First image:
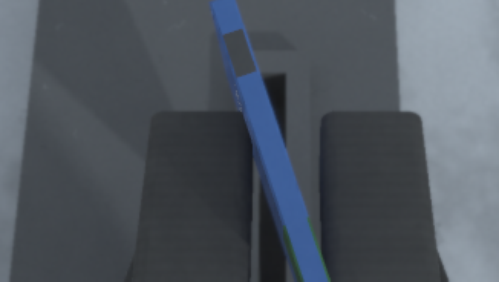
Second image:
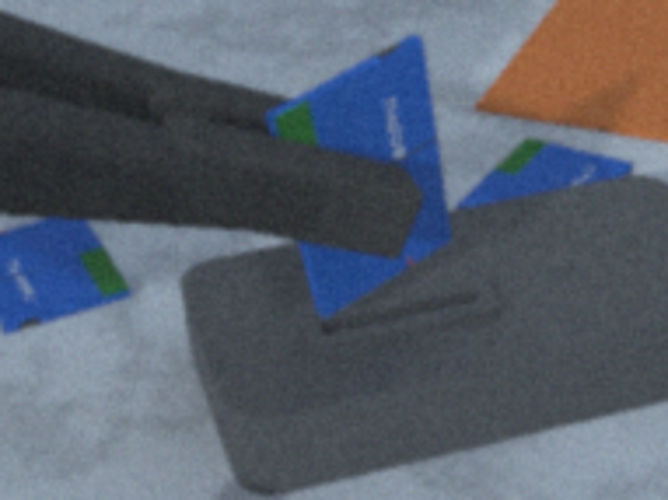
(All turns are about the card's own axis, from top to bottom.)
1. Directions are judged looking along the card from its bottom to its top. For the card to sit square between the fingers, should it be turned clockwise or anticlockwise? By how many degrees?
anticlockwise, 19°
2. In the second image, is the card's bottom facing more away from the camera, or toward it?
away
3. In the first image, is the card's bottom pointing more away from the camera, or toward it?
away
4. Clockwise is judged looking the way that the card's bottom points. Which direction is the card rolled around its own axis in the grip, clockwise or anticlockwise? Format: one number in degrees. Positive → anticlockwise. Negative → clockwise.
19
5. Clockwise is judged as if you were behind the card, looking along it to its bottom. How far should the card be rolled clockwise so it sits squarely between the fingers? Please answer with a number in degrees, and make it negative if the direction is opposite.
19
